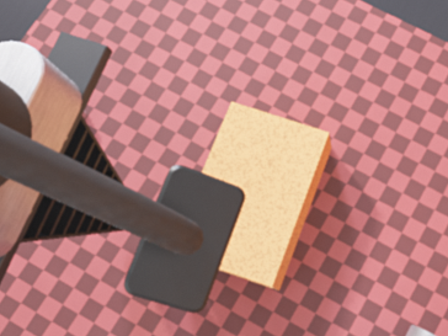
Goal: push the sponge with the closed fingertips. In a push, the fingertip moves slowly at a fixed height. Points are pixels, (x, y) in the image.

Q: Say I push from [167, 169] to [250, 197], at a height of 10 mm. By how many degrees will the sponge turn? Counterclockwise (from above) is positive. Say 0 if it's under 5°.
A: 0
